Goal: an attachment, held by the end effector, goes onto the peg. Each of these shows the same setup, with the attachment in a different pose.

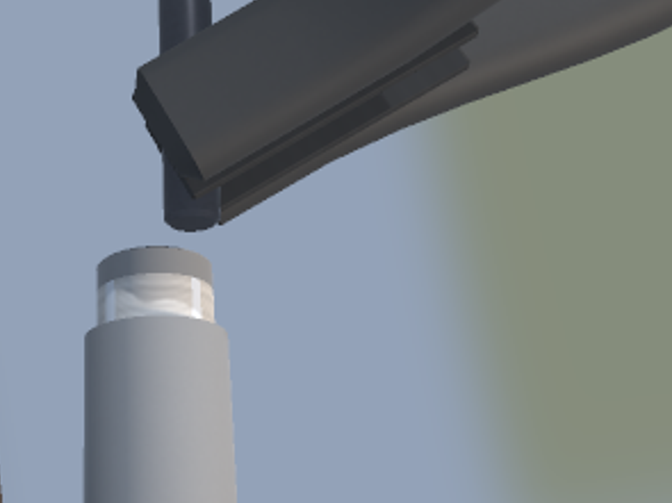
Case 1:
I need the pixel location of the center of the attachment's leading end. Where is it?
(154, 267)
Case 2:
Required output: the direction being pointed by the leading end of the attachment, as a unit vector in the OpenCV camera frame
[-0.02, -0.91, 0.41]

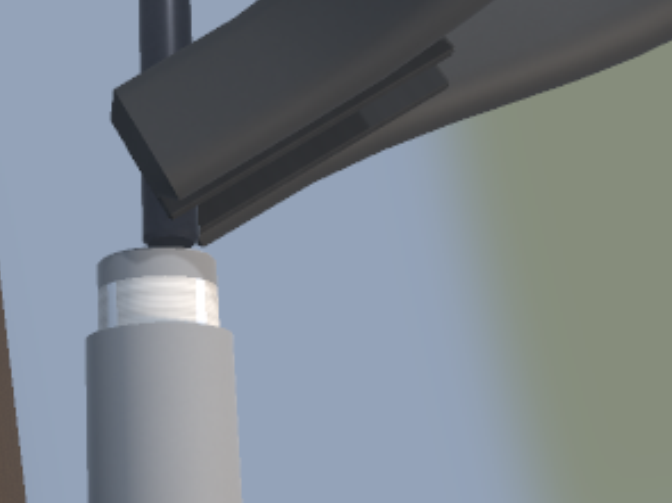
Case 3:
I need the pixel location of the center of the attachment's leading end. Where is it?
(156, 262)
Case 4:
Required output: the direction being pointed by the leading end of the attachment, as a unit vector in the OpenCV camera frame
[-0.03, -0.95, 0.30]

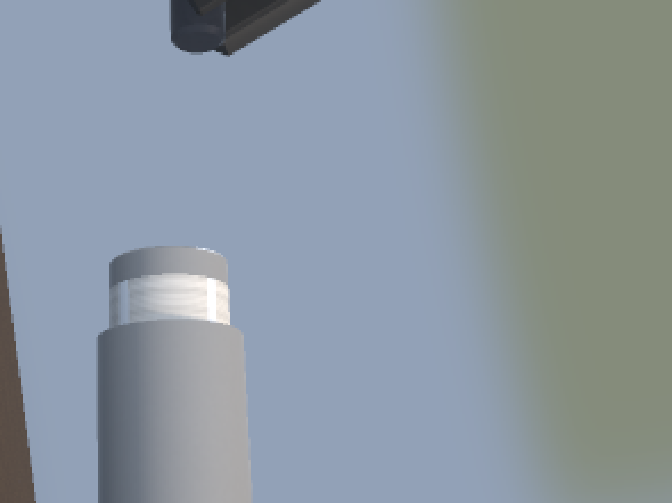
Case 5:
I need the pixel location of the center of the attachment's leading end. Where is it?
(167, 263)
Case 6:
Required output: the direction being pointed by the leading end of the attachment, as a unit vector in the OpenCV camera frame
[-0.02, -0.94, 0.33]

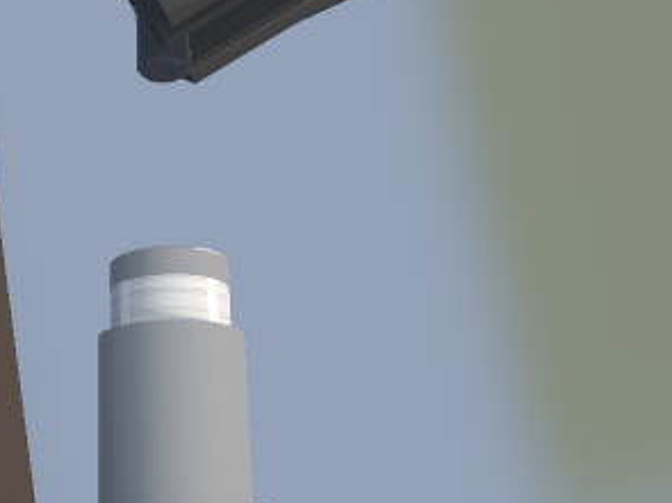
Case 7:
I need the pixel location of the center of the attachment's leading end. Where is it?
(168, 263)
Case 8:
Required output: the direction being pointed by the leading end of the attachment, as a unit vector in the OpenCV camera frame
[-0.01, -0.94, 0.33]

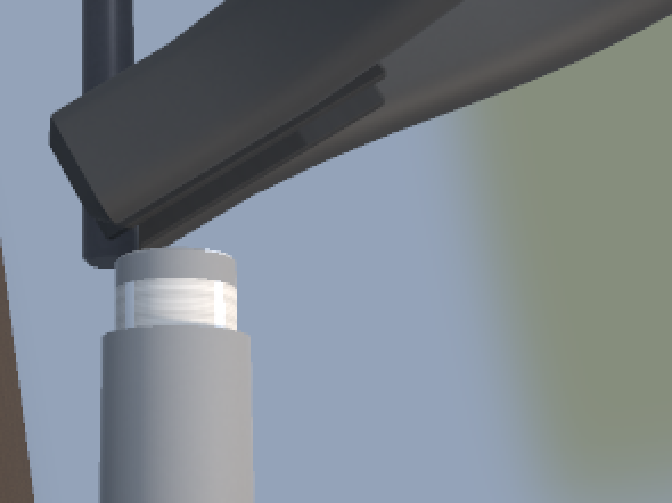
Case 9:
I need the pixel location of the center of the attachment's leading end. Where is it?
(175, 261)
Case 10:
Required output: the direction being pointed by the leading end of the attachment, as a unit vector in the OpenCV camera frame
[0.01, -0.96, 0.27]

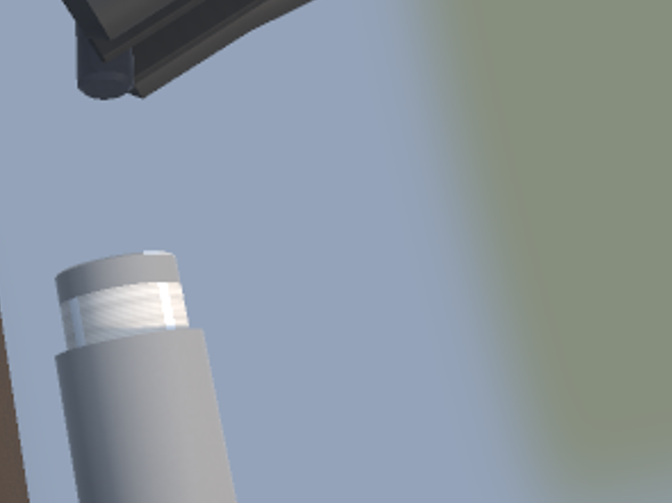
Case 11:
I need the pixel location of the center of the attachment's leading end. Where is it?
(115, 266)
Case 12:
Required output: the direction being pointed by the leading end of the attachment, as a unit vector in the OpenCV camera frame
[-0.18, -0.96, 0.21]

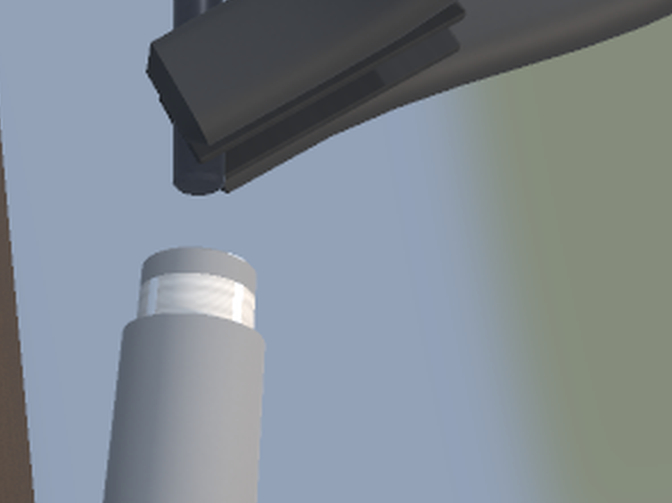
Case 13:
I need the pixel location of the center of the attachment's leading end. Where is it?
(199, 270)
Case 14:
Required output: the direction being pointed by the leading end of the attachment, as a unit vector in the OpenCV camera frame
[0.10, -0.89, 0.45]

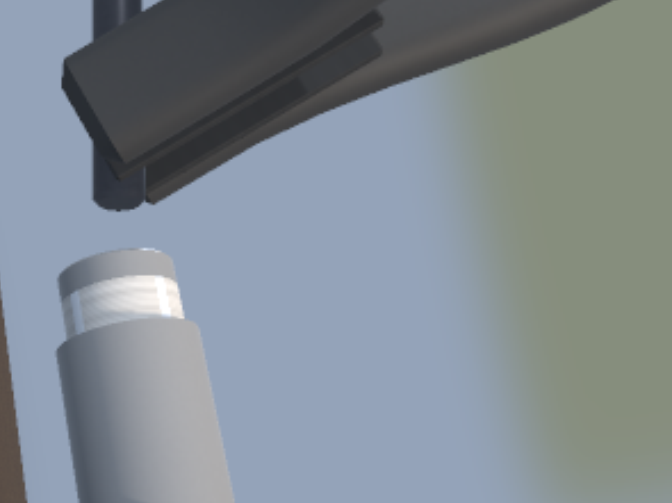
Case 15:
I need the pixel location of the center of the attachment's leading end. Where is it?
(114, 270)
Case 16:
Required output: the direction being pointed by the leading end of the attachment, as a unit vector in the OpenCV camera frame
[-0.17, -0.91, 0.37]
